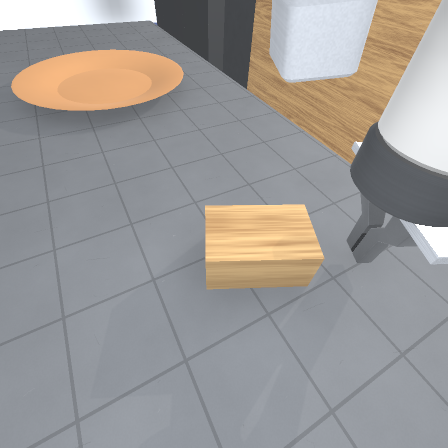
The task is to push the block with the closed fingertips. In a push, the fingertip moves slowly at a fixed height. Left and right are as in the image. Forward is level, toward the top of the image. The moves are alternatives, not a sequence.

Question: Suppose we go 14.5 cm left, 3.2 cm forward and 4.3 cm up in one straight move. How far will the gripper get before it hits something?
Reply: About 4.0 cm

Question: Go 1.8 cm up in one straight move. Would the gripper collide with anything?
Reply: No

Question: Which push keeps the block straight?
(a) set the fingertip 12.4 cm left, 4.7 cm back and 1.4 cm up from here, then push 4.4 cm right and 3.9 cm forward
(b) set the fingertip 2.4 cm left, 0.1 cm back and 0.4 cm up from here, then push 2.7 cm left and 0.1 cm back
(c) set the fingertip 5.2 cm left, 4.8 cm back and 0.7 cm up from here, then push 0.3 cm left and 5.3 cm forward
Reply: (b)
